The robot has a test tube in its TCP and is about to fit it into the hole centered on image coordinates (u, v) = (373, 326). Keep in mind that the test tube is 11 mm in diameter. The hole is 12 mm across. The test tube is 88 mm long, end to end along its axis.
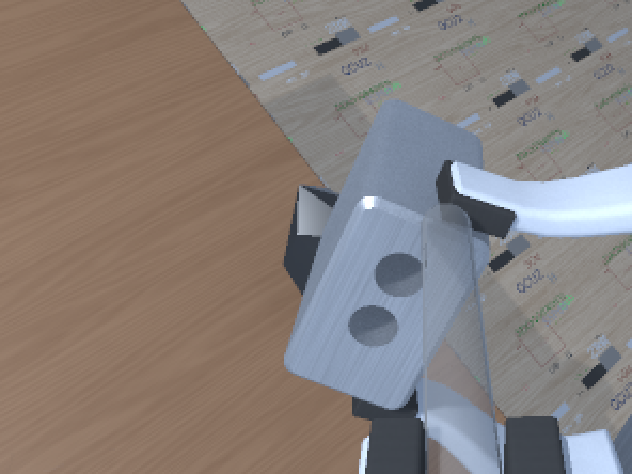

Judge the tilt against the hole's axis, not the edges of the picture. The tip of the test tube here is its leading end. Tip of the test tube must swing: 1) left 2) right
2
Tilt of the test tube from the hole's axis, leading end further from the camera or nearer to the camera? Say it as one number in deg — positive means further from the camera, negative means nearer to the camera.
0.0
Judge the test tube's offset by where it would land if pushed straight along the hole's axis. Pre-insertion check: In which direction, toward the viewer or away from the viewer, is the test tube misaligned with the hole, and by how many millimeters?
Toward the viewer, 29.9 mm
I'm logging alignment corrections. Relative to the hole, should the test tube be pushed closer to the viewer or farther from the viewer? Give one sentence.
It should be pushed farther from the viewer.
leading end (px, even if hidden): [446, 223]
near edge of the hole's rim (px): [374, 305]
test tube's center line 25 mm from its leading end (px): [450, 282]
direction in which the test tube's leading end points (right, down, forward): [-0.04, -0.45, 0.89]
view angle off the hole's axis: 35.1°
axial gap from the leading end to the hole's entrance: 0.4 mm
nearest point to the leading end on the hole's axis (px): [373, 327]
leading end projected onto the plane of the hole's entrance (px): [446, 222]
